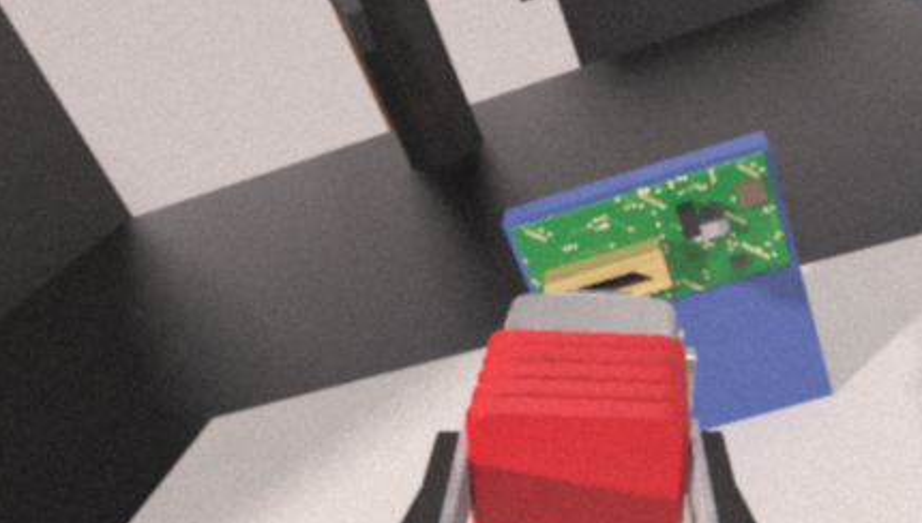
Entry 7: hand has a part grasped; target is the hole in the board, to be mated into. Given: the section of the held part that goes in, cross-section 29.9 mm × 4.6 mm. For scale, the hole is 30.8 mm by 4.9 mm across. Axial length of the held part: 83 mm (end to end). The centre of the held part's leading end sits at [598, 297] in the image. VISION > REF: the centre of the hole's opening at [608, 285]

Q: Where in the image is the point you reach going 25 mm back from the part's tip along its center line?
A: [593, 342]

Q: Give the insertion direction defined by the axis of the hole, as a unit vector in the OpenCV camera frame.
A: [-0.04, -0.43, 0.90]

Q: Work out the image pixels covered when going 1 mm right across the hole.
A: 3.1

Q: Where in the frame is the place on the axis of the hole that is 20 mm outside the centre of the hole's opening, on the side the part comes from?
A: [608, 315]

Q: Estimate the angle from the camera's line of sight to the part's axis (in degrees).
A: 29

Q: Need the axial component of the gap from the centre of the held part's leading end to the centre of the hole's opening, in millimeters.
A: 30.3

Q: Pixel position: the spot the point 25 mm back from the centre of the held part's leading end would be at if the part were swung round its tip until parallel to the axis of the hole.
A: [597, 341]

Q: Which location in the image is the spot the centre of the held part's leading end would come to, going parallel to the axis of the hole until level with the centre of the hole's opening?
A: [600, 253]

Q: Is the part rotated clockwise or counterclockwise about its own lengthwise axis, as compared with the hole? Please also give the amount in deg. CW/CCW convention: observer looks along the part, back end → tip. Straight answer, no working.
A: 20° clockwise

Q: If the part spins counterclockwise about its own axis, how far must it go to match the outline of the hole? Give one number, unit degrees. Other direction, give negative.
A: 20

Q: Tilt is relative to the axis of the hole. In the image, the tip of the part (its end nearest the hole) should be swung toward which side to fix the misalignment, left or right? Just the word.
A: left

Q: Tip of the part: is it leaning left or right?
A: Right.

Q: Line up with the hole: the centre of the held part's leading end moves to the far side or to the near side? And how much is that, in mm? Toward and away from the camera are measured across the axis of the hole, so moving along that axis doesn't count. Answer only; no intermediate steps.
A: 11.5 mm to the far side

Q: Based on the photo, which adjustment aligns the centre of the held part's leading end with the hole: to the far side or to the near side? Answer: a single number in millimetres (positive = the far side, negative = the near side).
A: 11.5

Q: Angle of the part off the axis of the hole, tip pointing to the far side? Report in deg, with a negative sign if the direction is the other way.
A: -1

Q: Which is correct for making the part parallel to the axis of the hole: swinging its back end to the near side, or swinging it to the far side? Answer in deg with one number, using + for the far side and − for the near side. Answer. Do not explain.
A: -1
